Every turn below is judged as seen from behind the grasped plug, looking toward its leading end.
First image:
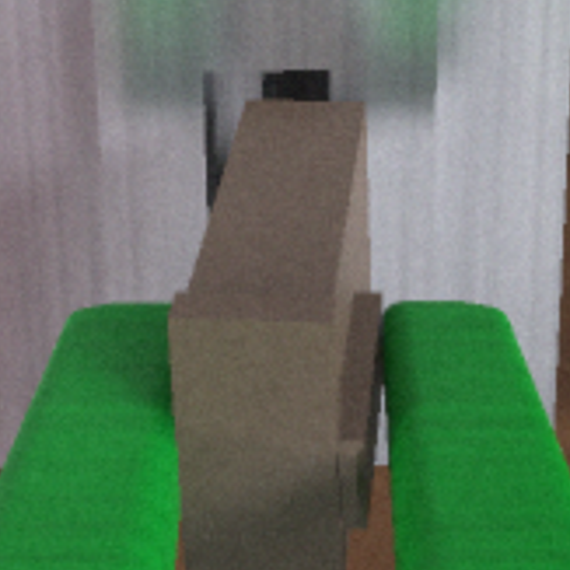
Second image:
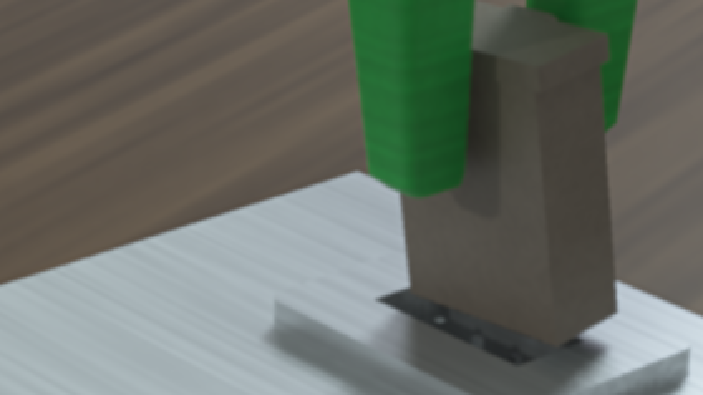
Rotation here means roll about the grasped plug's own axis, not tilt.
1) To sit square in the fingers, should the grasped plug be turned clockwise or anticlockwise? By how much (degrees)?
2° clockwise
